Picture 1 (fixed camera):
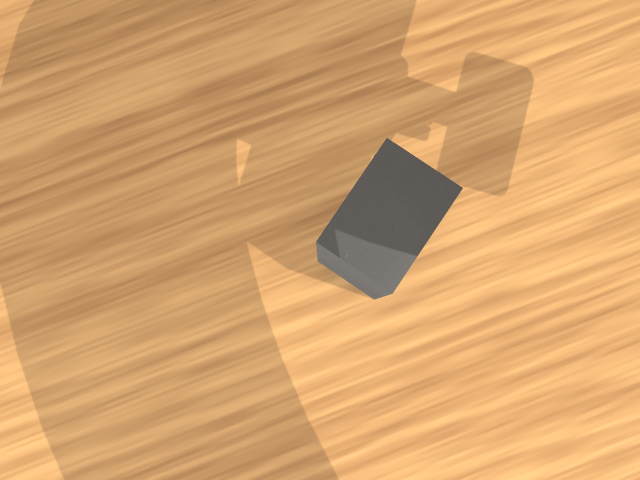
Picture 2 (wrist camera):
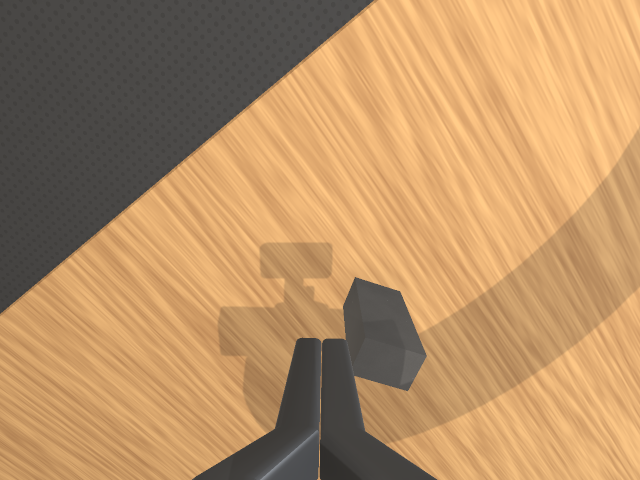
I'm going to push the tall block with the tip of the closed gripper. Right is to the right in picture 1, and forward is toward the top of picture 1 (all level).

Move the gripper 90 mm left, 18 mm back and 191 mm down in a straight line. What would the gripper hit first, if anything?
The tall block
